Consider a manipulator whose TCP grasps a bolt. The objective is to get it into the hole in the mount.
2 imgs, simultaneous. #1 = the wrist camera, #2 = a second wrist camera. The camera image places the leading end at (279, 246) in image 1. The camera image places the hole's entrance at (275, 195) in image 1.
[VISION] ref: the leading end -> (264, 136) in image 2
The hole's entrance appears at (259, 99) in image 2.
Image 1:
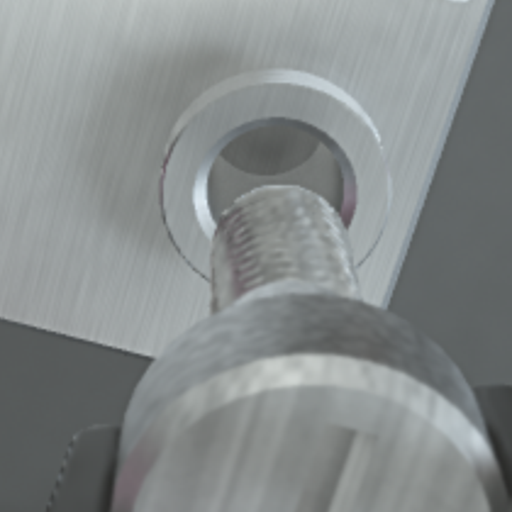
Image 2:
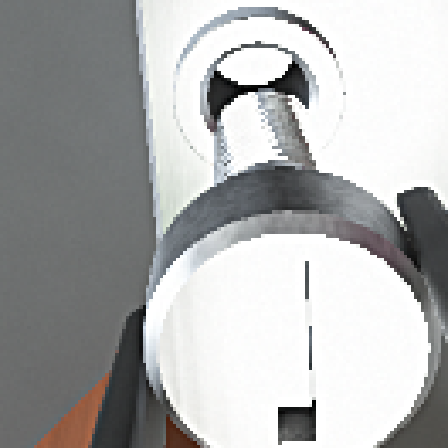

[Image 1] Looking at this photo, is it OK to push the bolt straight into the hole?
Yes. It's lined up and straight, so guide it straight in.
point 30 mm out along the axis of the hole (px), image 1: (286, 291)
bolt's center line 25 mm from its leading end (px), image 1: (289, 342)
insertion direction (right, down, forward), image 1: [0.03, -0.31, 0.95]
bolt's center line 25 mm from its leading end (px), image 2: (273, 205)
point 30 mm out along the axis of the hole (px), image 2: (267, 170)
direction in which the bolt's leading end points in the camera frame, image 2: [0.02, -0.29, 0.96]
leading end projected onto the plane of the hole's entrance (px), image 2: (259, 98)
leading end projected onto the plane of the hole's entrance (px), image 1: (274, 196)
